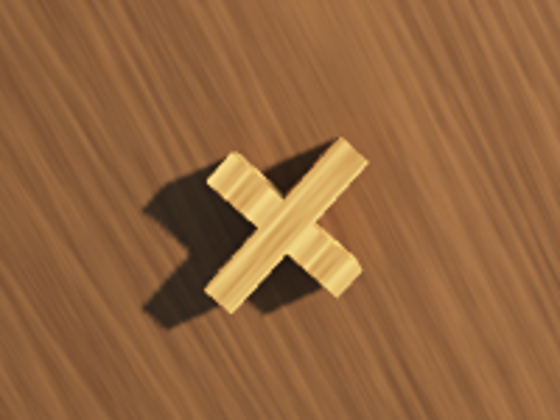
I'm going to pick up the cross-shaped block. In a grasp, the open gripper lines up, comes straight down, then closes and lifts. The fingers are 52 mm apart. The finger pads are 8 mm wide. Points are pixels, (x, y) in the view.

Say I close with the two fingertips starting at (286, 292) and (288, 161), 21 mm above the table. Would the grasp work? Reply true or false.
true
